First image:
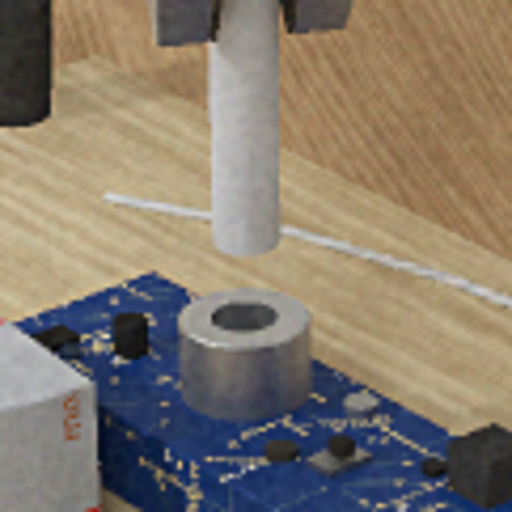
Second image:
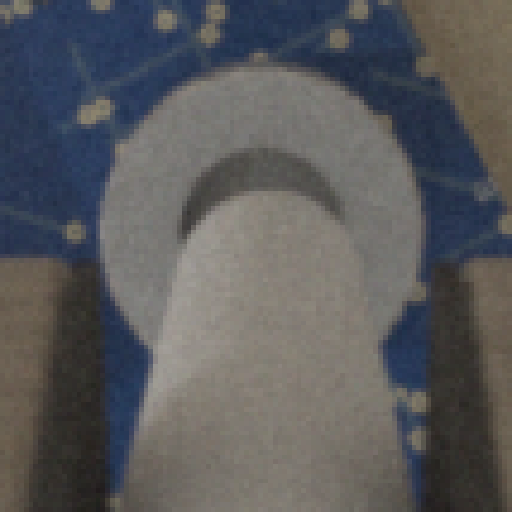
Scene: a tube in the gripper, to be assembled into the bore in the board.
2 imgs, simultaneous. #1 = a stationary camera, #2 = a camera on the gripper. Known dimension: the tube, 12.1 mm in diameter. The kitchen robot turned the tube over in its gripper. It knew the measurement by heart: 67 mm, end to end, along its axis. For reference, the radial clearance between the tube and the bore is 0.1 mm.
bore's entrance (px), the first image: (244, 316)
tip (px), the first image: (246, 239)
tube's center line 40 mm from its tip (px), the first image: (243, 35)
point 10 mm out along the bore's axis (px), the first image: (243, 267)
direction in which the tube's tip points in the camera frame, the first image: [0.04, 0.84, 0.54]
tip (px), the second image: (269, 283)
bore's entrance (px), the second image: (262, 231)
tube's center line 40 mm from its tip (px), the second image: (267, 482)
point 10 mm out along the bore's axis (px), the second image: (261, 251)
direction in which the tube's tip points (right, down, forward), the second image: [0.00, 0.01, 1.00]
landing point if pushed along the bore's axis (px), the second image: (268, 247)
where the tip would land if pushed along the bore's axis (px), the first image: (248, 319)
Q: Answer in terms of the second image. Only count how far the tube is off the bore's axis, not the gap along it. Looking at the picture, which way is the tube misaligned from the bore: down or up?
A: Down
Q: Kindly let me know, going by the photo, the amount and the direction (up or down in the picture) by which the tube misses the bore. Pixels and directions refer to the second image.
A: Down, 1.2 mm
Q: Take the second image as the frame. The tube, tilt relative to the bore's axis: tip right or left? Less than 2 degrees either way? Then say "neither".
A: neither
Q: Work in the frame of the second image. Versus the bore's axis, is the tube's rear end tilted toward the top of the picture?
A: no
